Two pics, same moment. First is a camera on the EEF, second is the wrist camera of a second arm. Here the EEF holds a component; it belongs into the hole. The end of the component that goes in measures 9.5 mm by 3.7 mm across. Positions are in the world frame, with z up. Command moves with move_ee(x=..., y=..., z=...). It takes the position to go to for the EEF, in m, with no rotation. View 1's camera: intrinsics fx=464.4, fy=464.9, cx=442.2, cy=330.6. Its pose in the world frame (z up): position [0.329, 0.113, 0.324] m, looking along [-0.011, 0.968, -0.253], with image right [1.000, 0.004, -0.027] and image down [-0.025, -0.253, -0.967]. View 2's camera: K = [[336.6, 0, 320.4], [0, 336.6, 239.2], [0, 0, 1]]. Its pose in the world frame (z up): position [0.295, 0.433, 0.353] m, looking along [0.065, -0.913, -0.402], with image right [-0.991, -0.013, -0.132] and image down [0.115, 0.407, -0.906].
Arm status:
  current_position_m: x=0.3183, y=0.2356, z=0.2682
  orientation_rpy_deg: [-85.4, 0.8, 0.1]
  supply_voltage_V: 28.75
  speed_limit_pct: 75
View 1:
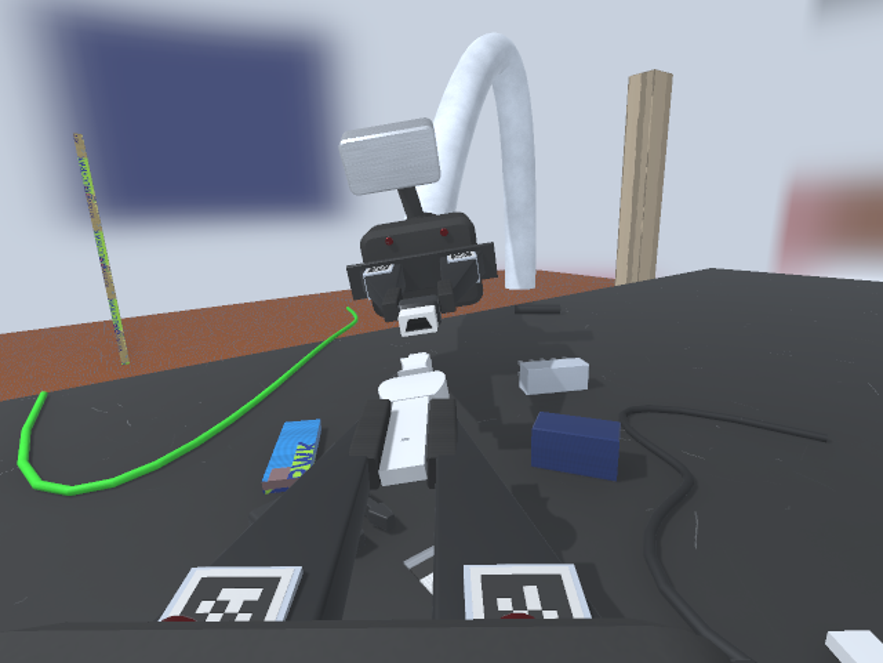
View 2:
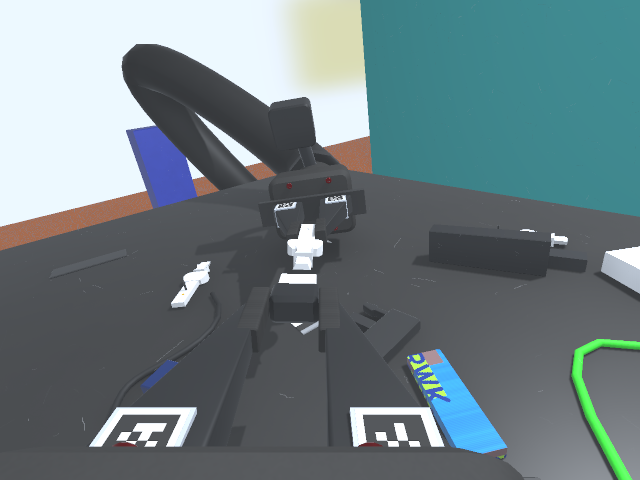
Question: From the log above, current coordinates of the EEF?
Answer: x=0.3183, y=0.2356, z=0.2682
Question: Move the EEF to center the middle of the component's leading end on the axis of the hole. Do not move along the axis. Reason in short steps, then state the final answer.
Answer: Now at x=0.3183, y=0.2356, z=0.2682
Move by x=-0.0015, y=-0.0003, z=0.0040
x: 0.3183 - 0.0015 = 0.3168
y: 0.2356 - 0.0003 = 0.2353
z: 0.2682 + 0.0040 = 0.2722
=> move_ee(x=0.3168, y=0.2353, z=0.2722)
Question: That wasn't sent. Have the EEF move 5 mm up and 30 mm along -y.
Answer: move_ee(x=0.3183, y=0.2056, z=0.2732)
